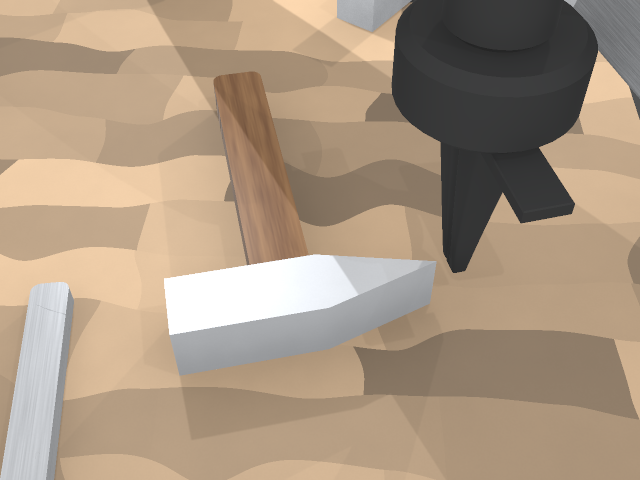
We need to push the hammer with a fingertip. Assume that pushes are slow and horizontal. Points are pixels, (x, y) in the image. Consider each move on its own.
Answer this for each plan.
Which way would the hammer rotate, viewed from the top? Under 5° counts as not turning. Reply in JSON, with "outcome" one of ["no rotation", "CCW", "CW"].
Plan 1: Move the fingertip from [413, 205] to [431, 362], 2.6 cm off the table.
{"outcome": "CW"}
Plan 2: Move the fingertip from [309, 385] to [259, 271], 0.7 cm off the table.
{"outcome": "no rotation"}
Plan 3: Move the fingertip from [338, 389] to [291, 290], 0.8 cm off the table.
{"outcome": "CCW"}
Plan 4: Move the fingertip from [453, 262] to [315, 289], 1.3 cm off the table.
{"outcome": "CW"}
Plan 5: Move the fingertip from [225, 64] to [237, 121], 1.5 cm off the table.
{"outcome": "no rotation"}
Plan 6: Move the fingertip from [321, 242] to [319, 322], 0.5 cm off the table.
{"outcome": "CW"}
